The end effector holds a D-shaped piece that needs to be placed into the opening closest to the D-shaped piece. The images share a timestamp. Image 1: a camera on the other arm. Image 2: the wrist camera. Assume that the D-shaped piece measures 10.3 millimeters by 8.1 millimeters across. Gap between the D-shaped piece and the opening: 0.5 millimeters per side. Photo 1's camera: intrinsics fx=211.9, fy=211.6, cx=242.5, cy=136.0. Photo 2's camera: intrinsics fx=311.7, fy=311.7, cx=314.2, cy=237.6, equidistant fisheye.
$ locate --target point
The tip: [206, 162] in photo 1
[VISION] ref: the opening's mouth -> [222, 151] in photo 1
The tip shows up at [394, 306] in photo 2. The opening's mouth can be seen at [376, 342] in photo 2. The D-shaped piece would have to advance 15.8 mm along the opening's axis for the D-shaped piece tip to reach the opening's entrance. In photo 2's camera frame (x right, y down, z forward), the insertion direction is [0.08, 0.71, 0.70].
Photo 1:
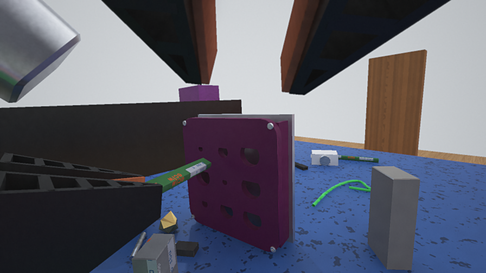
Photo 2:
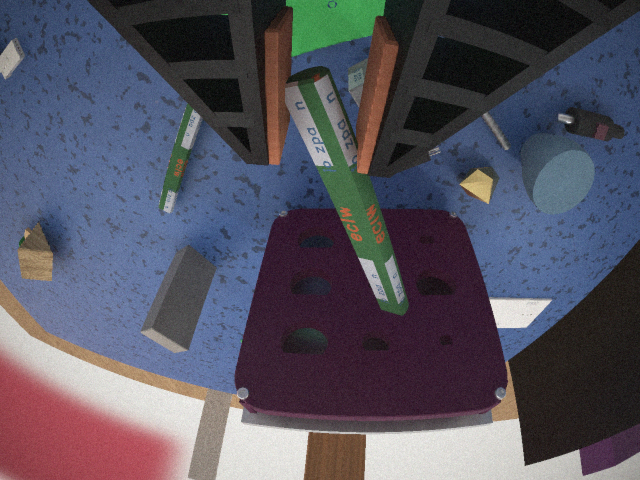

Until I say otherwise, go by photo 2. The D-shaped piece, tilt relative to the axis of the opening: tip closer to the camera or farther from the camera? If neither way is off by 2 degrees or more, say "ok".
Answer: farther
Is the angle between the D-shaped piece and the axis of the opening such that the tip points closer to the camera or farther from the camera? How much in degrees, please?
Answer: farther, 7.1 degrees
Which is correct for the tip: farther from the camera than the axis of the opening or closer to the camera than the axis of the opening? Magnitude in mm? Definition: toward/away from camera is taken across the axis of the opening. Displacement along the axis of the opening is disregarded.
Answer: farther, 8.0 mm
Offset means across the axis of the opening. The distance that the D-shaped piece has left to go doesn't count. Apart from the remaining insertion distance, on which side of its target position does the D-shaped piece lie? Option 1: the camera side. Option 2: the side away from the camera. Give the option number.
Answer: 2
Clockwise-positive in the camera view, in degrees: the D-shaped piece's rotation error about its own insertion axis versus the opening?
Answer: 27.2°
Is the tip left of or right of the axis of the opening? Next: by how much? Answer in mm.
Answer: right, 4.0 mm
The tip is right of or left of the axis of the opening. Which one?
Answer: right
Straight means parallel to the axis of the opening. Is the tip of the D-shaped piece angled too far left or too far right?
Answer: Too far right
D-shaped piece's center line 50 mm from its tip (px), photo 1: [168, 180]
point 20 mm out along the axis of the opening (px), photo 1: [206, 157]
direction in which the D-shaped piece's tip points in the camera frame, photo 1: [0.32, -0.11, 0.94]
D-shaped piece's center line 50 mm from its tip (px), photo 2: [358, 209]
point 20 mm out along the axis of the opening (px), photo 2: [381, 316]
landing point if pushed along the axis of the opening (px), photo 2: [389, 327]
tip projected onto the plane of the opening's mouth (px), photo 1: [218, 158]
